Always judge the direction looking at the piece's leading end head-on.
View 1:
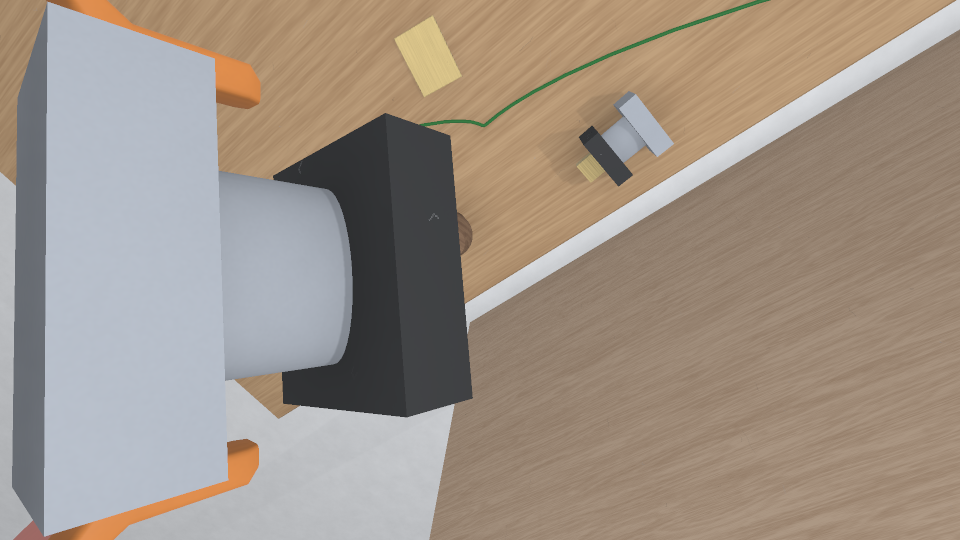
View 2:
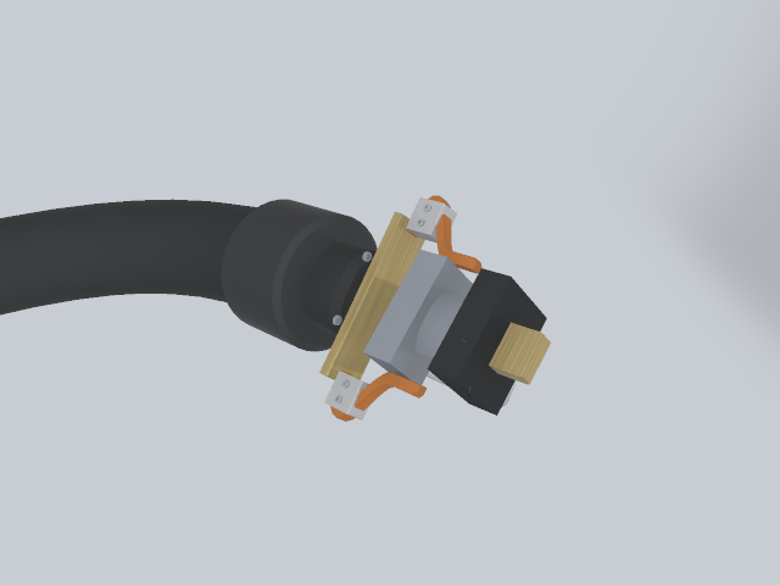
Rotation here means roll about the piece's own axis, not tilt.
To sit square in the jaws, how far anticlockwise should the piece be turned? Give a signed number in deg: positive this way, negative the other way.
7
